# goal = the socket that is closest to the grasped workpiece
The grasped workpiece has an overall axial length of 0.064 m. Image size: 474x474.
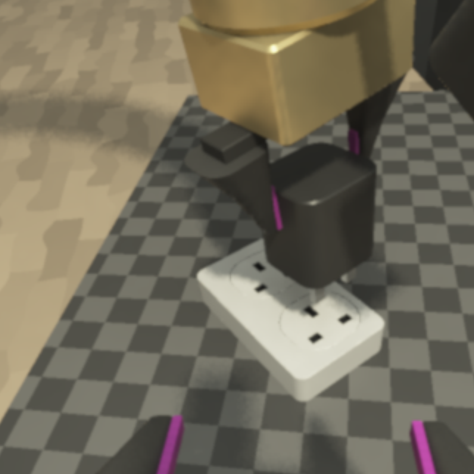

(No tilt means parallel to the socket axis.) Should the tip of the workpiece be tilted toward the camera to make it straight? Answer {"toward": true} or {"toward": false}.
{"toward": false}
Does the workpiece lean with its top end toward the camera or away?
away
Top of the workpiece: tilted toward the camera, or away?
Away
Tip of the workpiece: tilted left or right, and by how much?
Right by 2°
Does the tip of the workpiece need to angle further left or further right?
Further left
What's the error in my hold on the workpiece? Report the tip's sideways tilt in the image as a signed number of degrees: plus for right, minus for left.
2°
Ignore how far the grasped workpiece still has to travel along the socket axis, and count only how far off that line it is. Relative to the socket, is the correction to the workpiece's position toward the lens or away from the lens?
Away from the lens
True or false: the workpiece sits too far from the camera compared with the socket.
False
